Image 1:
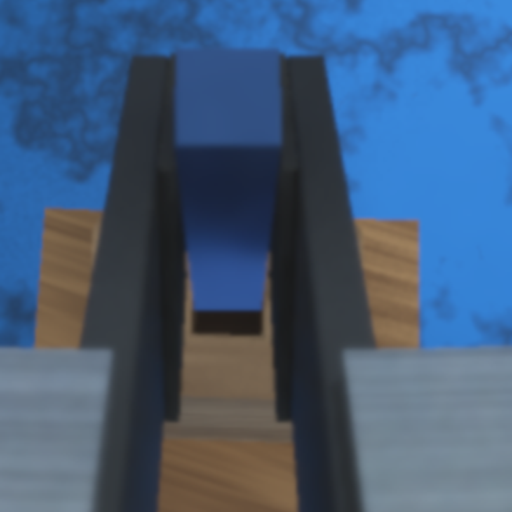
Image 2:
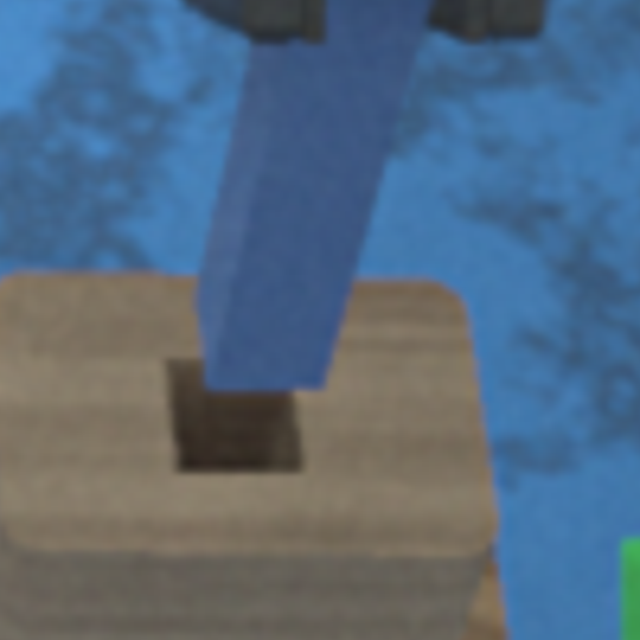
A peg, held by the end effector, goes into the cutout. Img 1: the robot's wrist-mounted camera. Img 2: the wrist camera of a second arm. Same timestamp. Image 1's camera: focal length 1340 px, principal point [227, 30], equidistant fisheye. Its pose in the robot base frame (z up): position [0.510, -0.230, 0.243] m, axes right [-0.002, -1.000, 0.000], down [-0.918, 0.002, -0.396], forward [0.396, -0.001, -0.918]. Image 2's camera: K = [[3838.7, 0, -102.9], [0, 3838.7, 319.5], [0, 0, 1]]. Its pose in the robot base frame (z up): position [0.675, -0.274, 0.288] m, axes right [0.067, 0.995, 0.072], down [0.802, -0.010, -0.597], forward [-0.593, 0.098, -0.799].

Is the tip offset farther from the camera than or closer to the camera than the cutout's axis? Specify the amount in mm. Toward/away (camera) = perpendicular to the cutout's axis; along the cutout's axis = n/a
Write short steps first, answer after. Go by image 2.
Tip at [258, 343], cutout at [236, 417]
Gap along the axis ≈ 8.5 mm
Pushed straight in, it lands at [237, 425]
Its miss has a component of 7.8 px closer to the camera
Scale that way ≈ 13.07 px/mm
Offset = 7.8 / 13.07 = 0.6 mm
So: 0.6 mm closer
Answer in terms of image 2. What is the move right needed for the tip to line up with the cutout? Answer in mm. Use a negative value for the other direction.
-0.2
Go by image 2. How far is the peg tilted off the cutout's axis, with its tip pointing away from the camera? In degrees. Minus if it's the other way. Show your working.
Tip at [258, 343]
20 mm back along its center line: [311, 131]
If it were straight, that would be at [311, 131]
The difference has a component of 0.0 px farther from the camera
At about 13.64 px/mm, that's 0.0 / 13.64 = 0.0 mm
Its top leans asin(0.0 / 20) = 0° that way
So: 0
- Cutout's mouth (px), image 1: [227, 299]
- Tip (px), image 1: [227, 277]
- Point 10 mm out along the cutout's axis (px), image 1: [227, 280]
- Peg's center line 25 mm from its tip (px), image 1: [227, 214]
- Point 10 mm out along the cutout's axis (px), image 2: [260, 320]
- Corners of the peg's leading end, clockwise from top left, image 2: [193, 297], [308, 296], [323, 390], [206, 392]
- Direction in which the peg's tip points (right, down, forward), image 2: [-0.07, 0.60, 0.80]
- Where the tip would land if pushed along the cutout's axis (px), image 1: [227, 294]
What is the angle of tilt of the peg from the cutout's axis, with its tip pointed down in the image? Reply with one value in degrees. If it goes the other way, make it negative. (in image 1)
0
